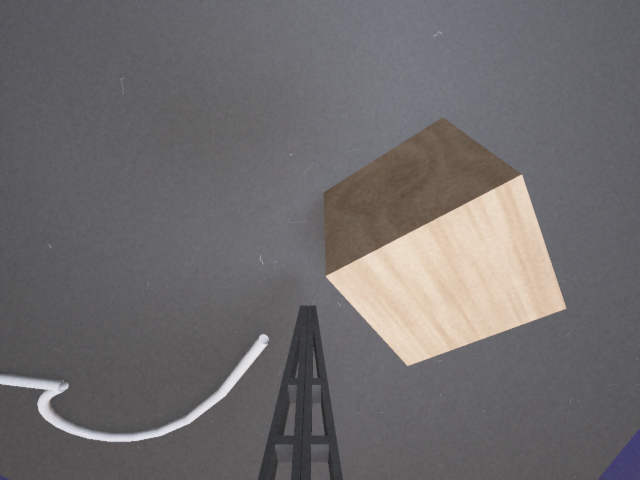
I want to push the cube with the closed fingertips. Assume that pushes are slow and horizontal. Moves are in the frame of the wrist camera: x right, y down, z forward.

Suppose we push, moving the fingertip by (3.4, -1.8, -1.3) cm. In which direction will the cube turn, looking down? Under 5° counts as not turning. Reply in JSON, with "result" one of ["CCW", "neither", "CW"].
{"result": "neither"}

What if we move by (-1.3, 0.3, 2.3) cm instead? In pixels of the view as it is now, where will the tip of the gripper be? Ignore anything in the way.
(282, 309)

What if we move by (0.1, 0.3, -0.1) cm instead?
(310, 322)

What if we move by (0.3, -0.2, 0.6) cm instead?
(315, 306)

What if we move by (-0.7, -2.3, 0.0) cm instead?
(291, 254)
